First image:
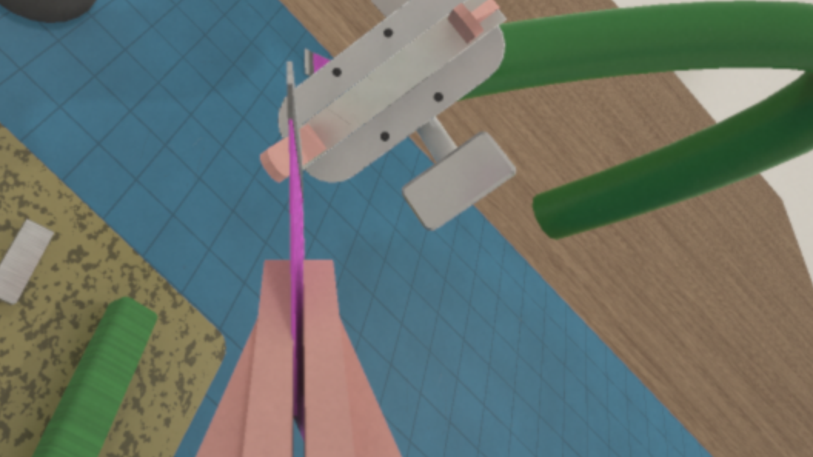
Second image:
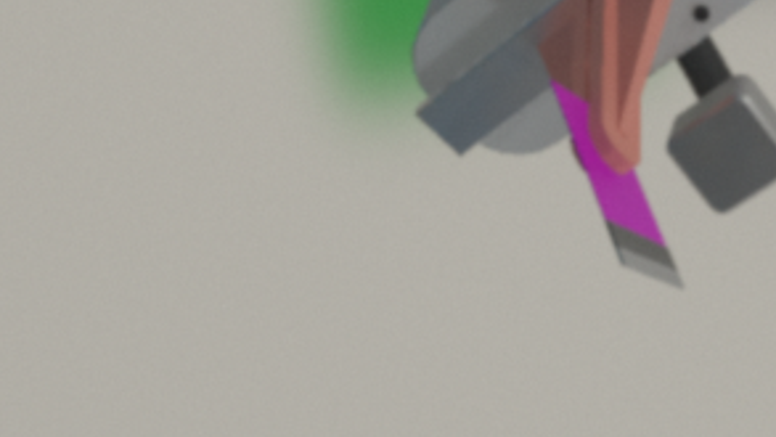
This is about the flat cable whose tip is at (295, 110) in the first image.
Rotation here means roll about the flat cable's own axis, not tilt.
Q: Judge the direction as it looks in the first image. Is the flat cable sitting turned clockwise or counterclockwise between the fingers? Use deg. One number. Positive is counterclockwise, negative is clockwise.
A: +3

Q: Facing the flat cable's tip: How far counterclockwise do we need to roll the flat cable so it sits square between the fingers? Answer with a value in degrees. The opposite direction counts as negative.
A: +3

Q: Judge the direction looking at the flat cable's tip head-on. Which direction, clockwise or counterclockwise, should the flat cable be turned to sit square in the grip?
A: counterclockwise
